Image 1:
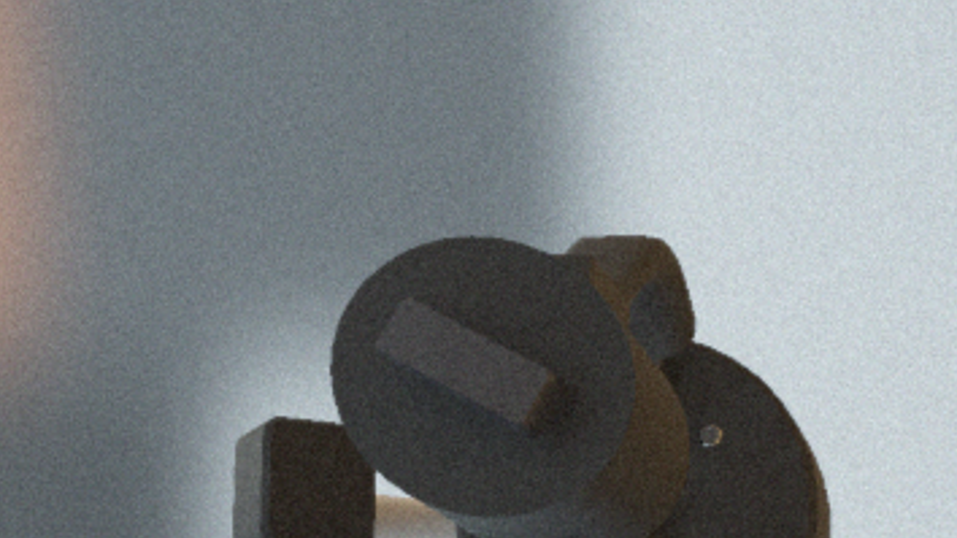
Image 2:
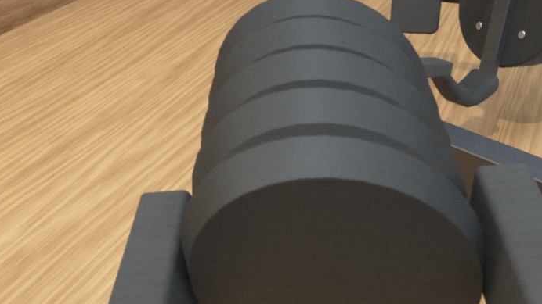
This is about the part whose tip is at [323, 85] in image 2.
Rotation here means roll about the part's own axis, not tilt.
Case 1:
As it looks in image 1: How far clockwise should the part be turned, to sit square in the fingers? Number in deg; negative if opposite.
-26

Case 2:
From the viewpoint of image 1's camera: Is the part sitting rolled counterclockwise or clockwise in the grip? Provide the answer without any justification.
Clockwise
